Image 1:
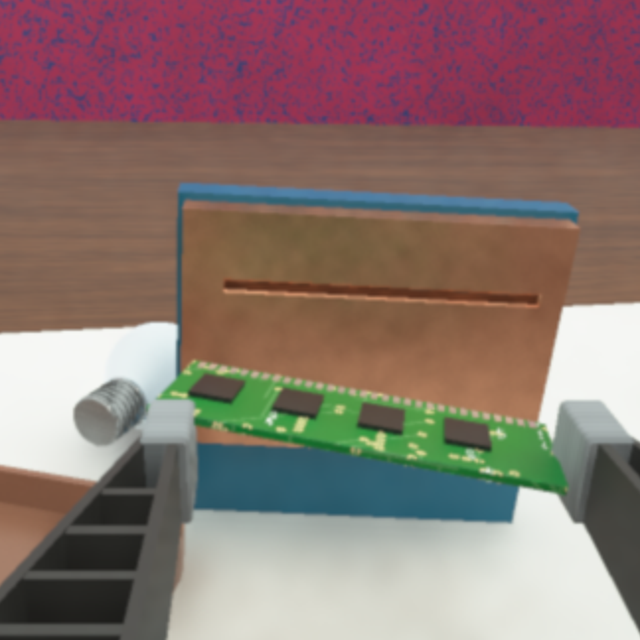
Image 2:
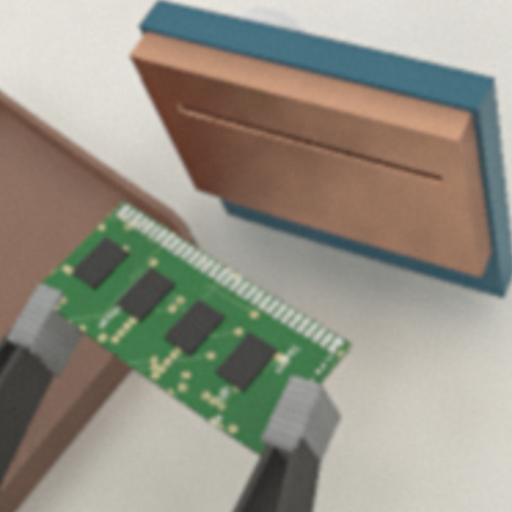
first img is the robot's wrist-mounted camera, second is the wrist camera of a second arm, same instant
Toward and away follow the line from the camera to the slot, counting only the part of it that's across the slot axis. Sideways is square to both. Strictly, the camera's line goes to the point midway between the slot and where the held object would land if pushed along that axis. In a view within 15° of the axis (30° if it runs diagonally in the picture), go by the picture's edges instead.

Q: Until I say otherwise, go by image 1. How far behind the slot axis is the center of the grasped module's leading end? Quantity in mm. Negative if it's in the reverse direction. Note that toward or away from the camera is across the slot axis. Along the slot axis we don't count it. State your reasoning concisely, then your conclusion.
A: Image 1: leading end at (365, 395), slot at (382, 293)
Image 2: leading end at (230, 270), slot at (302, 142)
Let g be the gap along the axis, d the offset away from image 1's camera, and s the offset to the right in image 1
s ≈ -8.9 mm
In image 1 it looks 16.1 mm out along the axis: 0.34 g + 0.94 d + 0.07 s = 16.1
In image 2 it looks 31.3 mm out along the axis: 0.88 g + 0.3 d - 0.37 s = 31.3
Solving: g = 29.4 mm, d = 7.2 mm
=> 7.2
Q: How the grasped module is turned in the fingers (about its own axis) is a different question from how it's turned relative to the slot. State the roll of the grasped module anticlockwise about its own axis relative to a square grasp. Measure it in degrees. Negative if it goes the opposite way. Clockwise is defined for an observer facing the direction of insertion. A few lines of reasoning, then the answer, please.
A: Across its leading end, its midline runs from (200, 365) to (537, 426)
Square in the fingers, that would run from (199, 386) to (542, 404)
So it's rolled about 8° clockwise
=> -8
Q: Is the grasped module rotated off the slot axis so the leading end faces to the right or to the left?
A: Right
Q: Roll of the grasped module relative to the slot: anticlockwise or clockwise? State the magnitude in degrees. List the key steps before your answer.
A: Across its leading end, its midline runs from (200, 365) to (537, 426)
Matched to the slot, that would run from (199, 376) to (540, 414)
So it's rolled about 4° clockwise
=> Clockwise, 4°
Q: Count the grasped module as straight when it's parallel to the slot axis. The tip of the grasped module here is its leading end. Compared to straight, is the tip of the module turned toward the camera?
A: No
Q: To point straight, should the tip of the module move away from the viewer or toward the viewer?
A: toward
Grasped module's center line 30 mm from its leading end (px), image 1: (350, 450)
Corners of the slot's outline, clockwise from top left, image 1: (227, 280), (536, 295), (534, 305), (227, 290)
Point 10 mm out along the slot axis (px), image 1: (388, 309)
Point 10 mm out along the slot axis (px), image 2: (281, 178)
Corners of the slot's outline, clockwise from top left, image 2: (180, 105), (437, 176), (438, 182), (183, 111)
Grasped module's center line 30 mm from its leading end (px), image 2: (137, 371)
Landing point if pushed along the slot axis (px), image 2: (290, 163)
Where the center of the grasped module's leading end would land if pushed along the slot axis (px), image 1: (350, 337)
